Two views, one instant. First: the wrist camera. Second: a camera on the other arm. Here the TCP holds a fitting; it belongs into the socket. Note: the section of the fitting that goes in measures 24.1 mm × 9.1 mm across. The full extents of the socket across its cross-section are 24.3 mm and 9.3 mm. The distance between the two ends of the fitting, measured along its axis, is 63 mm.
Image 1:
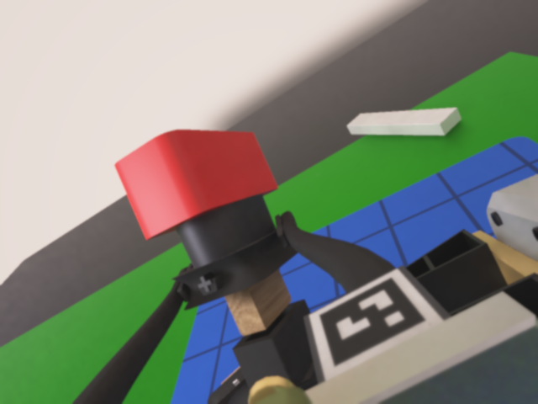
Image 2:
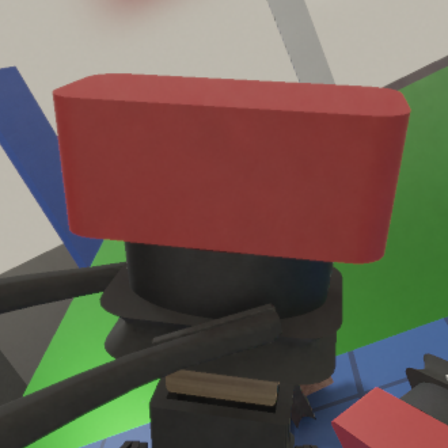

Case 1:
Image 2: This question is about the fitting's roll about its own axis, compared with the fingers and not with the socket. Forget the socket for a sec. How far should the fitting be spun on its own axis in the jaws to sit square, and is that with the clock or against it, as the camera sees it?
19 degrees against the clock
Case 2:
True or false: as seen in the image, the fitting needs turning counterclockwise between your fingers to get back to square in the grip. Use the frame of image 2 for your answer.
True
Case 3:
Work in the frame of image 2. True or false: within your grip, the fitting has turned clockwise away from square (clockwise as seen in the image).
True
